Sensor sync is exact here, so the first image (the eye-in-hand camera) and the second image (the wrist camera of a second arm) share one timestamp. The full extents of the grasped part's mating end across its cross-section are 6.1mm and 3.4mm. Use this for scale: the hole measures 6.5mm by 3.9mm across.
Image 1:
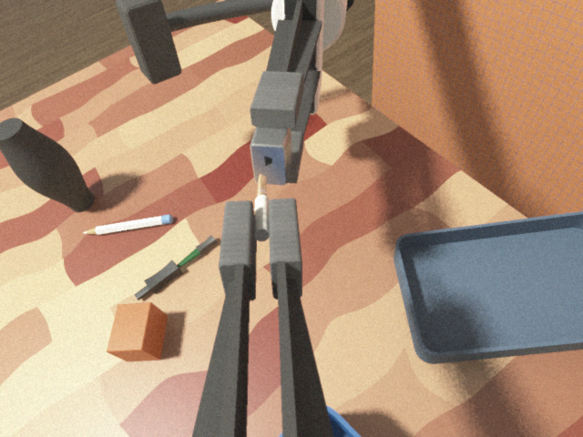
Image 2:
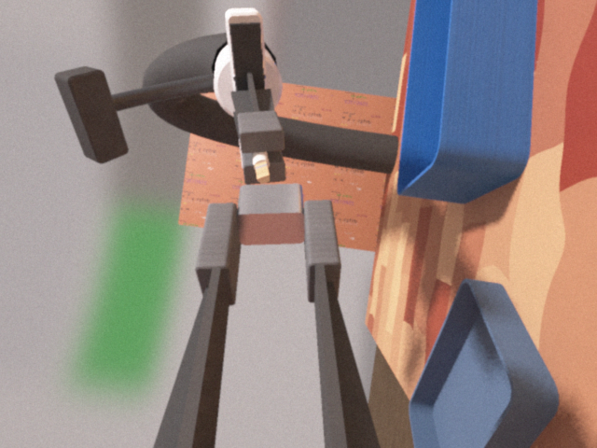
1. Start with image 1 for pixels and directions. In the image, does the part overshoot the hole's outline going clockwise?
Yes.
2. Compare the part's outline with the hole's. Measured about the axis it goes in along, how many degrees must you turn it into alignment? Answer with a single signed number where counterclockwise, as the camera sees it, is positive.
+15 degrees
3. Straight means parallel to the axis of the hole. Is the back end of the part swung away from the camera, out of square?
No
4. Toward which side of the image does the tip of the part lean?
Left
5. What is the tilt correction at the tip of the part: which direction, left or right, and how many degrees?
Right, 9°
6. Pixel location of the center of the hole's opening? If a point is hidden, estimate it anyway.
[268, 161]
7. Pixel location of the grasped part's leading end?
[262, 179]
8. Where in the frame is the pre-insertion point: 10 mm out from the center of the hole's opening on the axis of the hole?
[264, 175]
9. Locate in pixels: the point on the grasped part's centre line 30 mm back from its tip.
[262, 223]
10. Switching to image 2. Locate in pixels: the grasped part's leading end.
[264, 179]
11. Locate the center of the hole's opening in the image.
[264, 199]
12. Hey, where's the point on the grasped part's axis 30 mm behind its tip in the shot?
[259, 155]
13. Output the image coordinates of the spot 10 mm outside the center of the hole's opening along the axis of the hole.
[265, 185]
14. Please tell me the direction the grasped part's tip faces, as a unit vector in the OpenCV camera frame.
[0.15, 0.52, -0.84]
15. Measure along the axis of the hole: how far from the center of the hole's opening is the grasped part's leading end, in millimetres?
13 mm
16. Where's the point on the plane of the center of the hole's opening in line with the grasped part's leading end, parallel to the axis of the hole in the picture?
[263, 198]
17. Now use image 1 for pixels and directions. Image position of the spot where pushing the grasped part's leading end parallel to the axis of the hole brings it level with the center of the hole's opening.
[267, 160]
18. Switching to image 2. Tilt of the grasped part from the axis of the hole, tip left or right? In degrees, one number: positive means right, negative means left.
6
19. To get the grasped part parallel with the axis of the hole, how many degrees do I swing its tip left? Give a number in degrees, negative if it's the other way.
6
